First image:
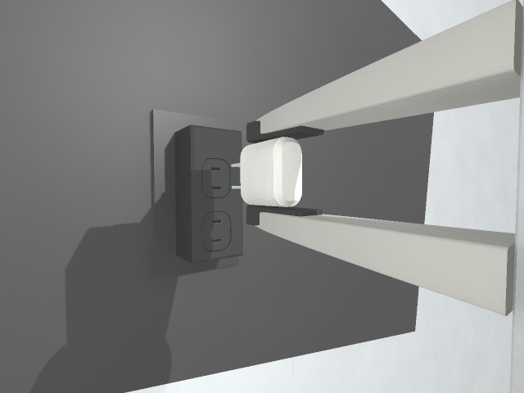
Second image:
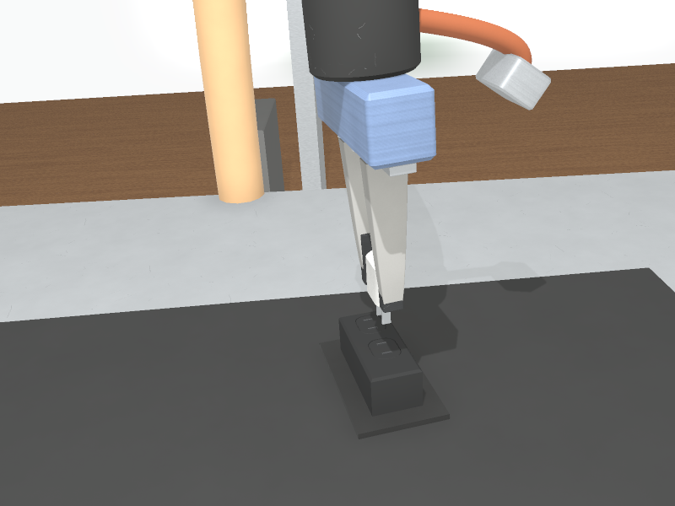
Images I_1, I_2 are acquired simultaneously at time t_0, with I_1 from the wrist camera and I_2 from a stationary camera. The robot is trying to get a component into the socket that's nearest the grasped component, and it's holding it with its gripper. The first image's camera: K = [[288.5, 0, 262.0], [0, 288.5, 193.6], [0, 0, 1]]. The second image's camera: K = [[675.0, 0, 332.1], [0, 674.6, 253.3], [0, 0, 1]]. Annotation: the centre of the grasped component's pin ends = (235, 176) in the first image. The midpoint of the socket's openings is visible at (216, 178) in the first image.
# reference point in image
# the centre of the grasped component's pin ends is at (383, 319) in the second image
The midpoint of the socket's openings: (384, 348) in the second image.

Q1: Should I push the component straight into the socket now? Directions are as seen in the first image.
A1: Yes. It's lined up and straight, so guide it straight in.

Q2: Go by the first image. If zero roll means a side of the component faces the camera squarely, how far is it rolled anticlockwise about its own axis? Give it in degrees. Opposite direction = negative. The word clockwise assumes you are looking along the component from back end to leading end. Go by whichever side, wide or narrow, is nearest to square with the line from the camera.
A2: -6
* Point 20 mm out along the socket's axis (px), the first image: (231, 177)
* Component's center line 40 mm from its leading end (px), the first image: (278, 172)
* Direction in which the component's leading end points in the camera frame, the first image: [-0.58, 0.00, 0.81]
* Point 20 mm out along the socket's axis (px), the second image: (383, 325)
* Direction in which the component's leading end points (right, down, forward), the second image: [0.06, 0.89, 0.44]
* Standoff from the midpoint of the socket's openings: 25.4 mm
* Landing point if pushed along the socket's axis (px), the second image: (384, 348)
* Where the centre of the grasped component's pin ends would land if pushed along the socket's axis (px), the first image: (216, 178)
